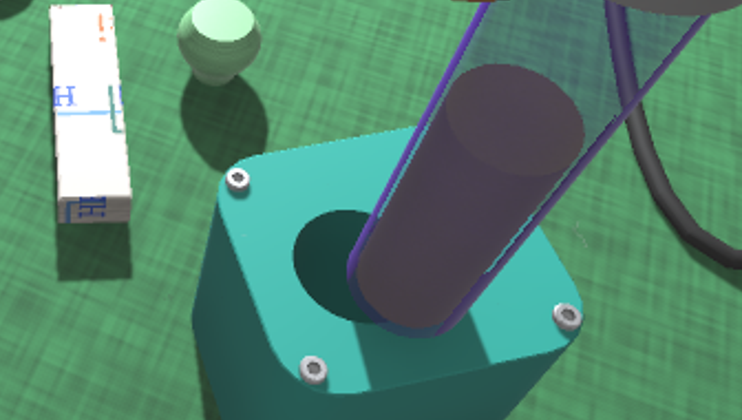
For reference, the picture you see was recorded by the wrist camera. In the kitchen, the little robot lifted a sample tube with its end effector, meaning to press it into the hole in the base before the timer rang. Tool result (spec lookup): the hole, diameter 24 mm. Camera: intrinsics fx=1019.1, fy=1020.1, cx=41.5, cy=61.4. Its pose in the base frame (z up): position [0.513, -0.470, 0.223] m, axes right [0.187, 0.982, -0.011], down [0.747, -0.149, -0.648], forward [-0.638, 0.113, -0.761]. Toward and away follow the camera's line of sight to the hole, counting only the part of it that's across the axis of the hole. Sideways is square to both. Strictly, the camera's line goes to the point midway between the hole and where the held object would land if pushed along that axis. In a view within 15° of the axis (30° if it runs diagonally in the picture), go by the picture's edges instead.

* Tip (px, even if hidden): (405, 283)
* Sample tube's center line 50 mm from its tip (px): (499, 140)
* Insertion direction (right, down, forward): [0.01, 0.65, 0.76]
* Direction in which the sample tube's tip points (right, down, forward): [0.02, 0.58, 0.81]
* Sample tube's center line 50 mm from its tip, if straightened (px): (495, 116)
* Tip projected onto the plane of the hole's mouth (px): (402, 289)

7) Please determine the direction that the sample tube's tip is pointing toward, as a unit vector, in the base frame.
[-0.08, 0.03, -1.00]

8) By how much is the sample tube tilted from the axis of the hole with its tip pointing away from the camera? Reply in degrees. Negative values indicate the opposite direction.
4.3

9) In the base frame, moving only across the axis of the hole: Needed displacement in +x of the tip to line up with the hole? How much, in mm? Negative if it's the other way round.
-6.5

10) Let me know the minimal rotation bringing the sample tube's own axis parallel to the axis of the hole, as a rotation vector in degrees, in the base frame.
[-2, -5, 0]

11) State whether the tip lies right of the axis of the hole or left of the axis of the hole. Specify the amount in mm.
Right, 8.9 mm

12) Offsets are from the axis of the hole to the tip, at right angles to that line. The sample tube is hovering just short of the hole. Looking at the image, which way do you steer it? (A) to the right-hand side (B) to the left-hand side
B

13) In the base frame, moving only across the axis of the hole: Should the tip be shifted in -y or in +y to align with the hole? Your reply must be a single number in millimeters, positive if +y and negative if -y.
-6.1

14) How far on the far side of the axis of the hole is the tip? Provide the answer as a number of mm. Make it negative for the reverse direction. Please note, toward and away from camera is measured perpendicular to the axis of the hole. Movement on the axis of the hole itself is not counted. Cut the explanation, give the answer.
-0.4

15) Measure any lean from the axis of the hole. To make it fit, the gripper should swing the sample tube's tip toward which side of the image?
Right

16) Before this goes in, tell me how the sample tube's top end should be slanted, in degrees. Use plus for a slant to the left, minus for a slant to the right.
+2.1°
